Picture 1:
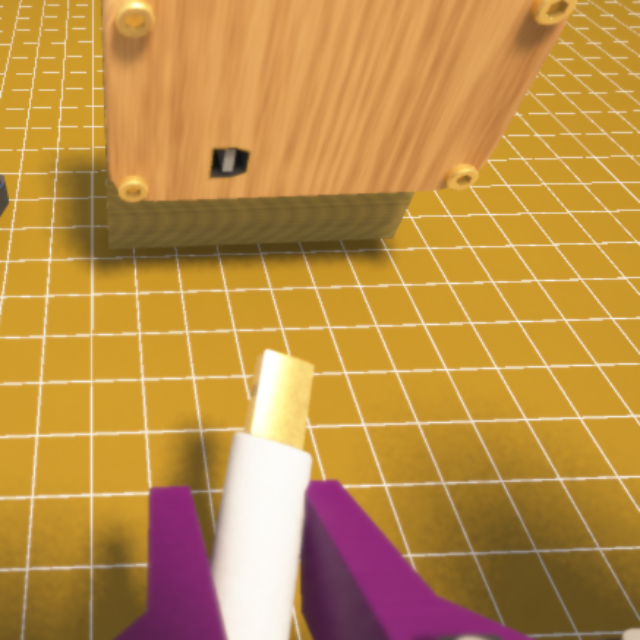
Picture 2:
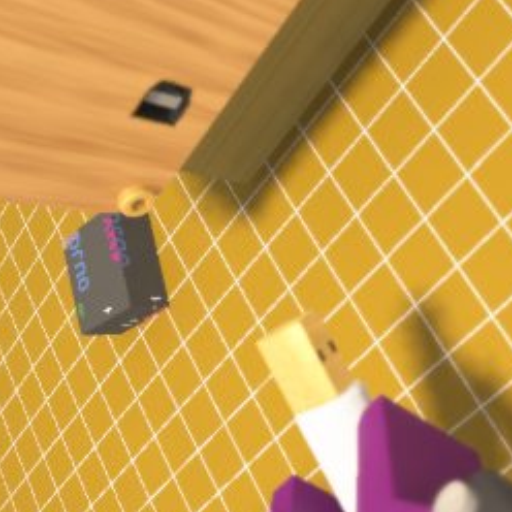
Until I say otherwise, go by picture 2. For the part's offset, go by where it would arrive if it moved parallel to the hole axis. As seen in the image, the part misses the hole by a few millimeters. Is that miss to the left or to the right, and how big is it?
To the left, 0.8 mm
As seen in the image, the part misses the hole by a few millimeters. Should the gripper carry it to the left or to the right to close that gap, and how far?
To the right, 0.8 mm
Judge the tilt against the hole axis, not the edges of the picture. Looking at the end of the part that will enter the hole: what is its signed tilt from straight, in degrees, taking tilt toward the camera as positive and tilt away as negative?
29.6°
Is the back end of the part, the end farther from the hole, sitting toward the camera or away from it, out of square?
Away from it
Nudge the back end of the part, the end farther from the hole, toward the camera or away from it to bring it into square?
Toward the camera
